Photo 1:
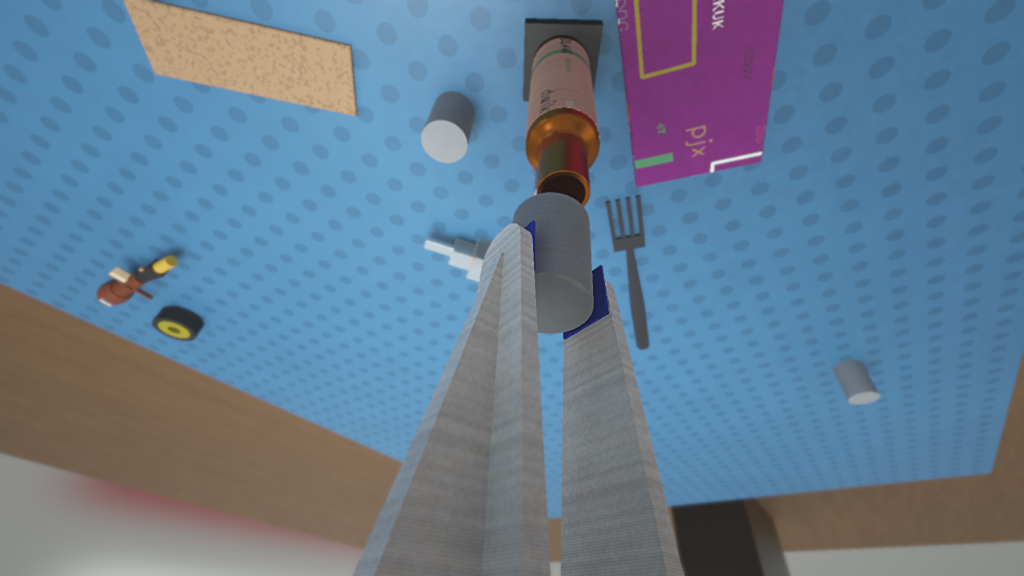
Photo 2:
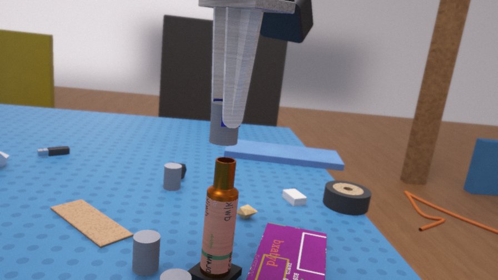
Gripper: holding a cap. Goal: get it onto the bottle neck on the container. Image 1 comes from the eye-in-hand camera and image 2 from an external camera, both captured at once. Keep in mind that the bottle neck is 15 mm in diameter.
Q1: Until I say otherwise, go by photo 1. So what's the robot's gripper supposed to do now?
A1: Shift the cap 3.4 mm to the right. Then push it straight on.
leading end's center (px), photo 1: (550, 224)
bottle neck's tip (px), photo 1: (563, 194)
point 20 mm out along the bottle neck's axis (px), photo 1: (564, 243)
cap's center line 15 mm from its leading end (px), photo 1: (548, 264)
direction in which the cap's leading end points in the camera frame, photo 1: [0.10, -0.73, 0.68]
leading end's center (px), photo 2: (223, 142)
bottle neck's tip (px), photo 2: (226, 160)
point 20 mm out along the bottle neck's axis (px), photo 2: (228, 132)
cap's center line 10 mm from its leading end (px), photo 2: (224, 128)
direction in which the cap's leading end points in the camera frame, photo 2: [-0.10, 0.97, 0.22]
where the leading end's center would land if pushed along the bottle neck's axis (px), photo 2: (221, 159)
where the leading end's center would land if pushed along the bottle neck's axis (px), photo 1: (550, 195)
